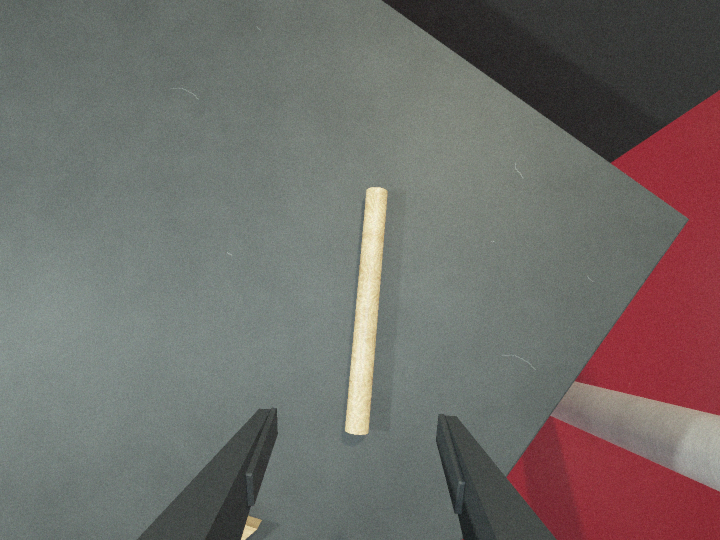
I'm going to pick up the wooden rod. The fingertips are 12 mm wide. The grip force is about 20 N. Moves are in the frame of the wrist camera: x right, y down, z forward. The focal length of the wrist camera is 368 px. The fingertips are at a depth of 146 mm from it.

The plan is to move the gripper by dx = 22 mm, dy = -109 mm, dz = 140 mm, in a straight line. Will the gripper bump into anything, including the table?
No
